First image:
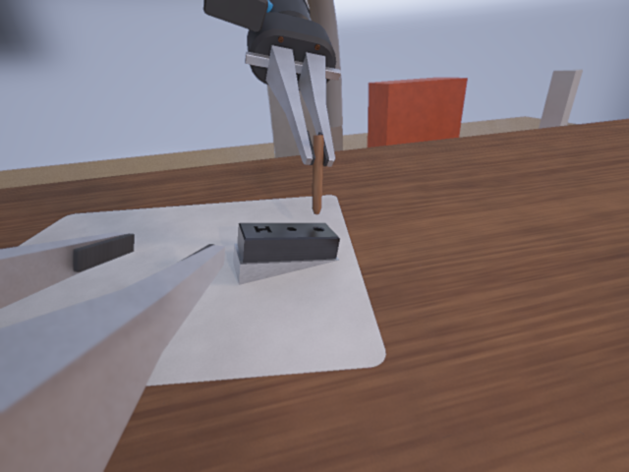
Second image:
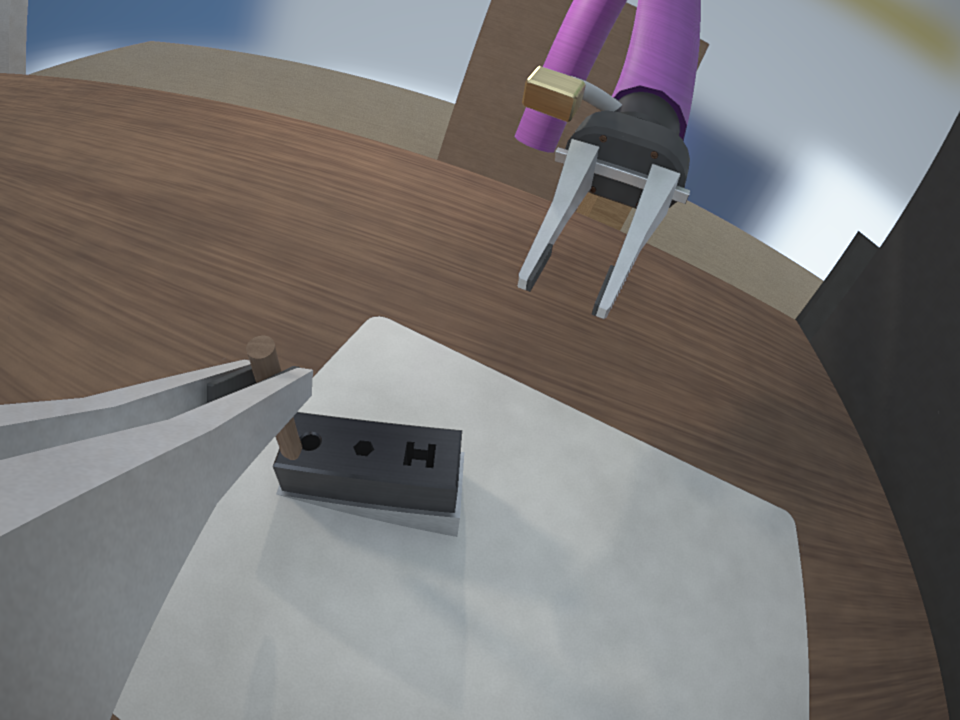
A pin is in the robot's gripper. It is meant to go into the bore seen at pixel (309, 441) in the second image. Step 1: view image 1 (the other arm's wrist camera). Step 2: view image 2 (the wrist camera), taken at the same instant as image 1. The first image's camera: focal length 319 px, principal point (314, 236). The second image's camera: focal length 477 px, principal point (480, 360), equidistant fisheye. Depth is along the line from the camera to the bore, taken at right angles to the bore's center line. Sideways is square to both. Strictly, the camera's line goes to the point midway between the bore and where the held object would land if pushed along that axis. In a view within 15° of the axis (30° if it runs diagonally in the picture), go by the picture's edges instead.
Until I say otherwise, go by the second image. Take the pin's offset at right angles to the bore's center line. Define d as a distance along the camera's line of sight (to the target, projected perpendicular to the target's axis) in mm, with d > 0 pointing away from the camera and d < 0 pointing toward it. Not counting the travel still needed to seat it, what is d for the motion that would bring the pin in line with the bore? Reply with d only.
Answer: 10.0

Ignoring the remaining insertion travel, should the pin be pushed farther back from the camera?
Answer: Yes.

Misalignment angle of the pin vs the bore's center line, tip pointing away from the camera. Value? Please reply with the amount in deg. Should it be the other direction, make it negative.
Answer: 10
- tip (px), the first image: (316, 214)
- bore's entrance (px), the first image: (318, 229)
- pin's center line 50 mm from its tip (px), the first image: (318, 147)
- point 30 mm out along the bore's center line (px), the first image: (324, 190)
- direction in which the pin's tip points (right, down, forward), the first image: [-0.02, 0.96, 0.29]
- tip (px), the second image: (293, 454)
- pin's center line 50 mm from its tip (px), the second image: (266, 367)
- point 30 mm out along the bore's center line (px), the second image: (296, 385)
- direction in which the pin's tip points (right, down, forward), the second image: [-0.17, 0.63, 0.76]
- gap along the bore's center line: 0.73 cm
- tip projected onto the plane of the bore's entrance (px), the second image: (296, 466)
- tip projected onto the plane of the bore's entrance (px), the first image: (315, 222)
